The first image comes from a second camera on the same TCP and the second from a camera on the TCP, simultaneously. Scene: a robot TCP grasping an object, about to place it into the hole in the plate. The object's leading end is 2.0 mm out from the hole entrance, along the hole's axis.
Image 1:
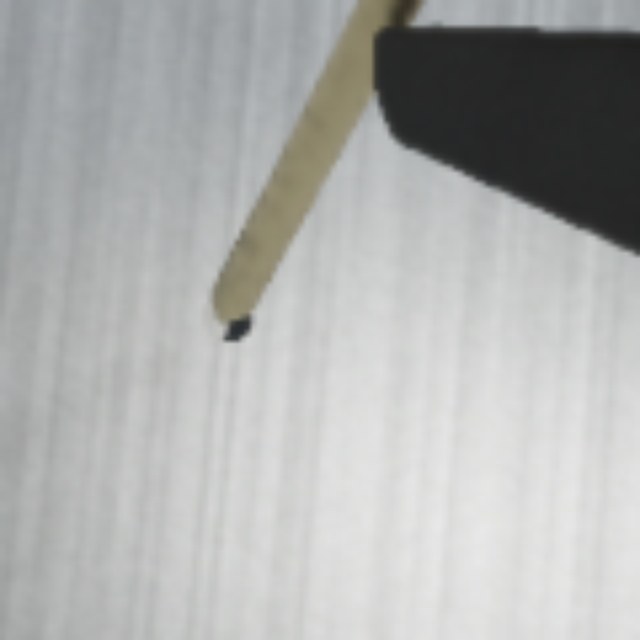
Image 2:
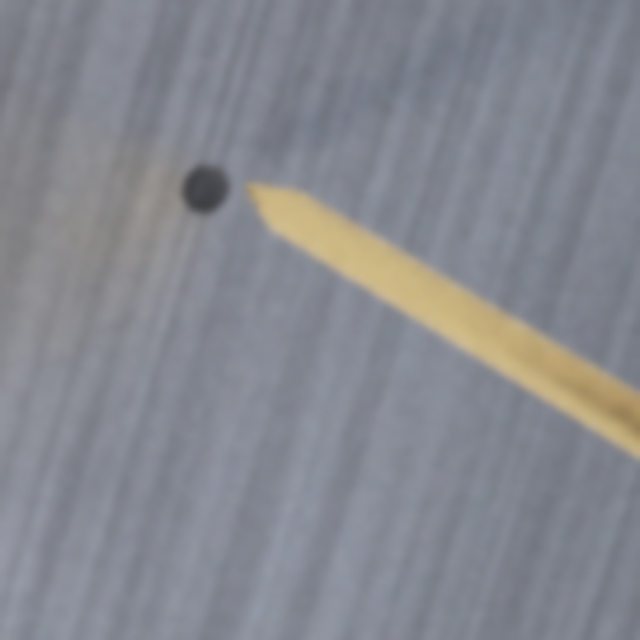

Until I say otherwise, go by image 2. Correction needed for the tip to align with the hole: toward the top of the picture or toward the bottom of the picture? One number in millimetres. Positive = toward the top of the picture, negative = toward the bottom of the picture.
-0.5
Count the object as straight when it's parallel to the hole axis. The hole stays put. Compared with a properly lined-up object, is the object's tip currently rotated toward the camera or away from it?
The tip is rotated 11.1° toward the camera.
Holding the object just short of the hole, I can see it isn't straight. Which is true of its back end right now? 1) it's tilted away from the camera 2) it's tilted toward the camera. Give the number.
1
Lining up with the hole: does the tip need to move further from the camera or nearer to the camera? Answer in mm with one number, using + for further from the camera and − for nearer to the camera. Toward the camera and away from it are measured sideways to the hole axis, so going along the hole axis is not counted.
-1.1
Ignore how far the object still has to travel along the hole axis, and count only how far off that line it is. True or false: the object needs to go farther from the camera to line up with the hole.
False
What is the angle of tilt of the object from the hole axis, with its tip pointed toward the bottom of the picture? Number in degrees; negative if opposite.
-14.7
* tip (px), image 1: (221, 321)
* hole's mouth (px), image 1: (227, 318)
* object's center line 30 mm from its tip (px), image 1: (346, 84)
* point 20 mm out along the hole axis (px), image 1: (393, 282)
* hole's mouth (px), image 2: (205, 188)
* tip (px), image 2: (247, 186)
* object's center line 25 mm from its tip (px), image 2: (582, 390)
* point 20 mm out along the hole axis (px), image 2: (424, 226)
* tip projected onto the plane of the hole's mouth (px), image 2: (227, 182)
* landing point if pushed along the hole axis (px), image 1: (207, 324)
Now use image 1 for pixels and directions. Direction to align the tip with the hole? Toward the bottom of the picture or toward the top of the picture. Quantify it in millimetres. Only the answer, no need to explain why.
up, 0.1 mm
